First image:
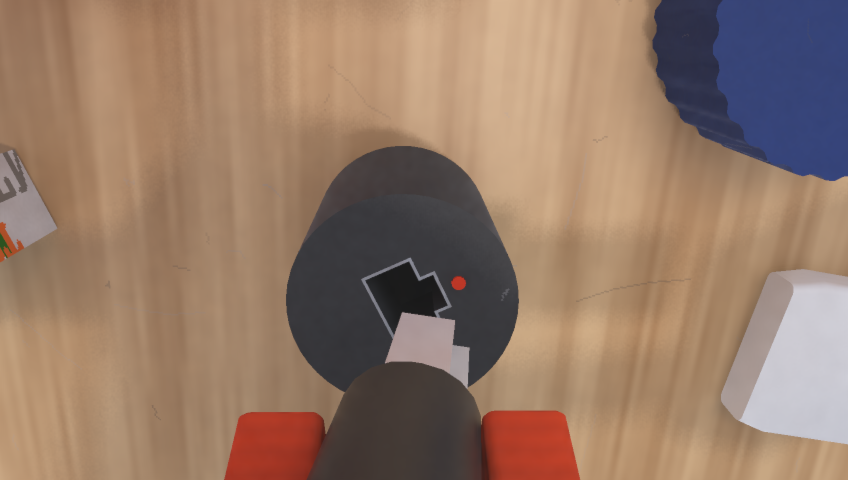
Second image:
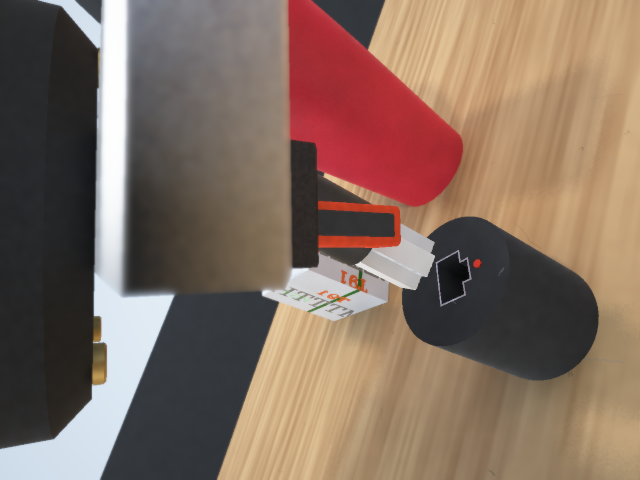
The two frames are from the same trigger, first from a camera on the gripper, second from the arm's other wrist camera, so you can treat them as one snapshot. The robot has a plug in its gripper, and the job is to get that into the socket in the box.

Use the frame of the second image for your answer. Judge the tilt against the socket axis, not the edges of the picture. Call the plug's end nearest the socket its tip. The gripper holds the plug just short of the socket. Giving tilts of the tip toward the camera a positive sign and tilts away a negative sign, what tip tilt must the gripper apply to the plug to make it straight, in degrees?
-8°
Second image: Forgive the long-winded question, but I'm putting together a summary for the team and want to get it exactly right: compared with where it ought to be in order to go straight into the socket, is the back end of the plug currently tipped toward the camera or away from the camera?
Away
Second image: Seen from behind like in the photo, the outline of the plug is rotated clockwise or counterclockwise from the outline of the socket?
clockwise
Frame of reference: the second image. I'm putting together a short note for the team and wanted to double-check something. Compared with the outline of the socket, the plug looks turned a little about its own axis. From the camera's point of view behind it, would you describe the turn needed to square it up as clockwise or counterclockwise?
Counterclockwise
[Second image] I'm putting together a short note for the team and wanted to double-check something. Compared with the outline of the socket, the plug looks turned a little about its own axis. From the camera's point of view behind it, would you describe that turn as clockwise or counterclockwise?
Clockwise
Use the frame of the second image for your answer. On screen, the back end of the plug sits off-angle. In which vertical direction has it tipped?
Up
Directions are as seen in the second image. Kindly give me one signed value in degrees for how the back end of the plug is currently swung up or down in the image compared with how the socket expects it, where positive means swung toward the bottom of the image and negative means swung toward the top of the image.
-2°
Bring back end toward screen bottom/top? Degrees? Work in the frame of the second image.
Toward screen bottom, 2°
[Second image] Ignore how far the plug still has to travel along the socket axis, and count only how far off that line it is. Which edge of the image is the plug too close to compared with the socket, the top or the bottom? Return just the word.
bottom
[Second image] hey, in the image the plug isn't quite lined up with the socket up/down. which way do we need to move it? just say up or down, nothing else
up
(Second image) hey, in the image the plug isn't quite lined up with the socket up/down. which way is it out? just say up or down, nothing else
down
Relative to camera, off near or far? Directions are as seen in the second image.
Near
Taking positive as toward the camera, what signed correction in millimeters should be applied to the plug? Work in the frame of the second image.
-2.6 mm
